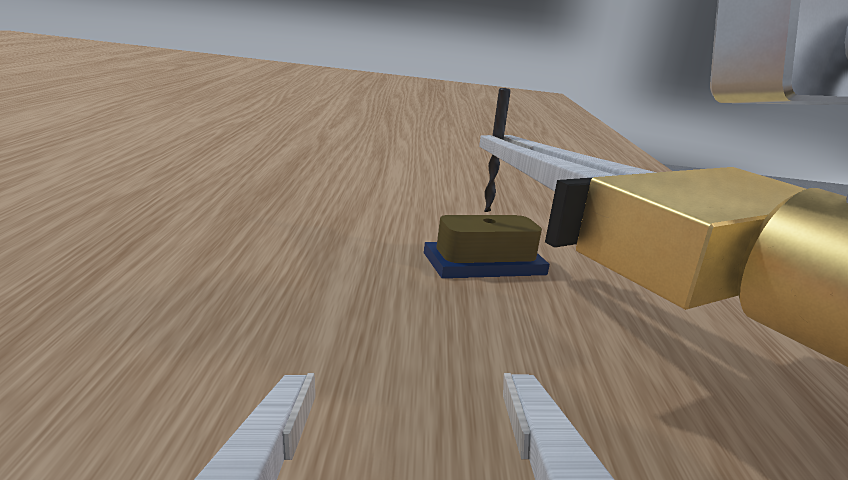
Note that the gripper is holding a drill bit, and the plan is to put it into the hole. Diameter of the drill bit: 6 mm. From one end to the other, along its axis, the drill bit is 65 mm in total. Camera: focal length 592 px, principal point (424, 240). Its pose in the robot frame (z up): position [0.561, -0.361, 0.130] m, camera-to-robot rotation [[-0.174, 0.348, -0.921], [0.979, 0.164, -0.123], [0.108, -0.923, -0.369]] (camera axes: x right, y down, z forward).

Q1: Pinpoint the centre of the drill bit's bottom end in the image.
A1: (487, 210)
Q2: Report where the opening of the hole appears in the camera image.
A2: (489, 220)
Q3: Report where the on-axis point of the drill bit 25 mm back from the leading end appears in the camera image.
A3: (494, 165)
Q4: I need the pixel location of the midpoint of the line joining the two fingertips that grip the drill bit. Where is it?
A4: (493, 140)
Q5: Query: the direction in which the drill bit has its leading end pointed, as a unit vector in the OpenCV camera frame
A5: [-0.10, 0.93, 0.35]
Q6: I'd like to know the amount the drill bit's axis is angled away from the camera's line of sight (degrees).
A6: 73
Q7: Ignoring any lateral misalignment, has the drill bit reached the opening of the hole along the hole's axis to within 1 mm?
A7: no
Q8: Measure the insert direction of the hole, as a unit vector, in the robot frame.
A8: [0.00, 0.00, -1.00]
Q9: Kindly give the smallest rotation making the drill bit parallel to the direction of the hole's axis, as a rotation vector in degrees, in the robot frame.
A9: [-1, 1, 0]
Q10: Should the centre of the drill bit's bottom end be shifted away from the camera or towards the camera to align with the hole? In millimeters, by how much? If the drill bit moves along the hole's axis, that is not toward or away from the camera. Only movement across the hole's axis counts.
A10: 2 mm away
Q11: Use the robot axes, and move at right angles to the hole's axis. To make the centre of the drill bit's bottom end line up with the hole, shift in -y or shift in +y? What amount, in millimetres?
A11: 2 mm +y
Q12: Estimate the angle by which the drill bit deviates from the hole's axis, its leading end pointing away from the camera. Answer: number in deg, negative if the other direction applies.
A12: -1
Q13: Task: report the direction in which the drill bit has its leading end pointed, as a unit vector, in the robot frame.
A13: [0.02, 0.01, -1.00]
